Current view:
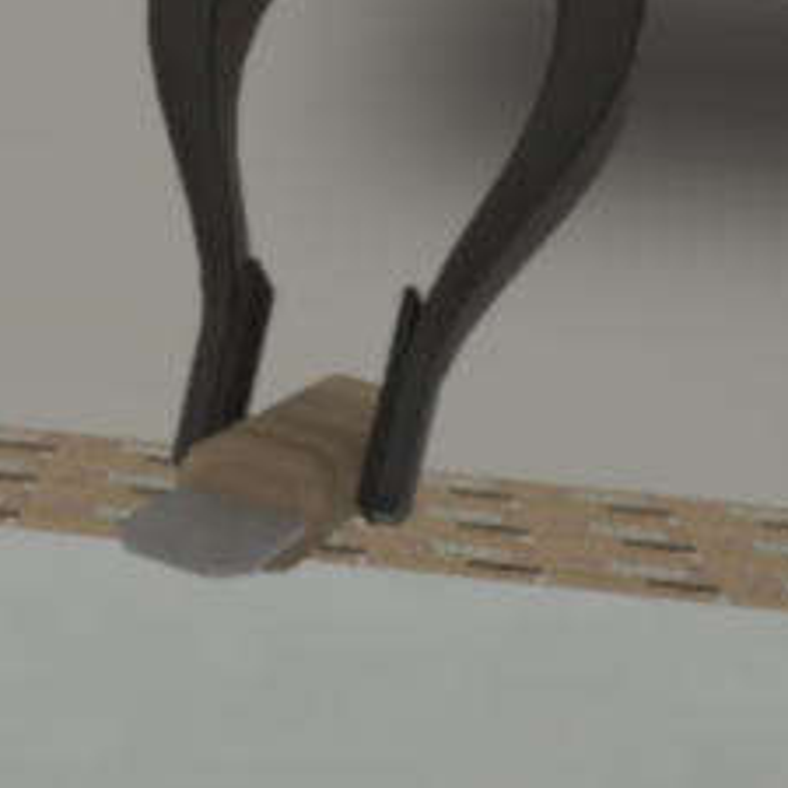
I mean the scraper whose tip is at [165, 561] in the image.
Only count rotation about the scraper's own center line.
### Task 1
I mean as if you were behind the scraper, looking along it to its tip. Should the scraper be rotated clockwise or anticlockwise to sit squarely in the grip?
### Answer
clockwise

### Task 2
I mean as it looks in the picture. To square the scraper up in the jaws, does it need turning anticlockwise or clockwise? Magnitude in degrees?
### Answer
5.7° anticlockwise

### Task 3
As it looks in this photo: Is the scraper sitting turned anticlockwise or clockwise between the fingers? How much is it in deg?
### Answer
5.7° clockwise

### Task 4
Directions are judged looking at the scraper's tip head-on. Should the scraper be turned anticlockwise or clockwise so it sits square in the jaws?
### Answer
anticlockwise
